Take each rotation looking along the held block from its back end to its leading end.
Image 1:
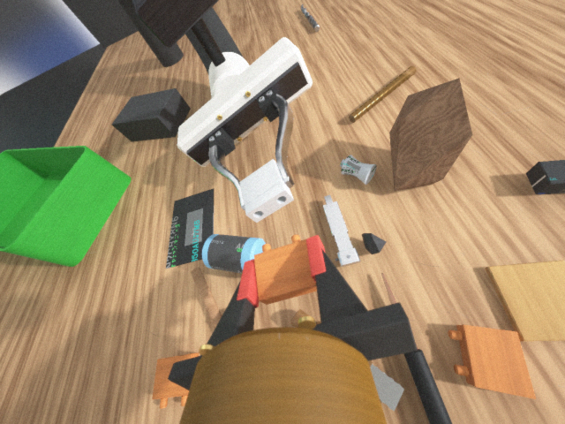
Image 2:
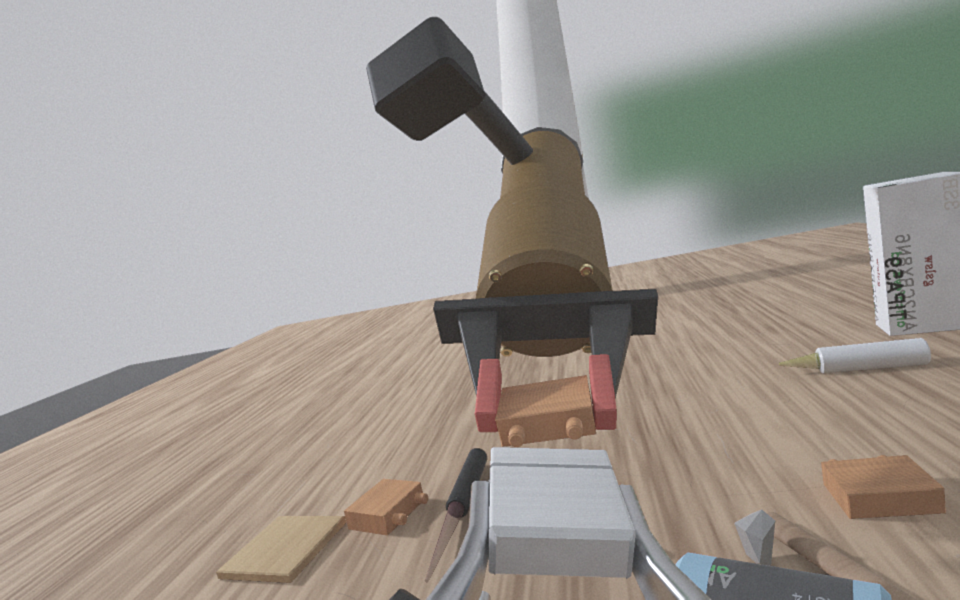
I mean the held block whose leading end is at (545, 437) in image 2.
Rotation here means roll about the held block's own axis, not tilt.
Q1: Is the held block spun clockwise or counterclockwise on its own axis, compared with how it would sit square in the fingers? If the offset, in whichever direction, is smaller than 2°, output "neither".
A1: Clockwise
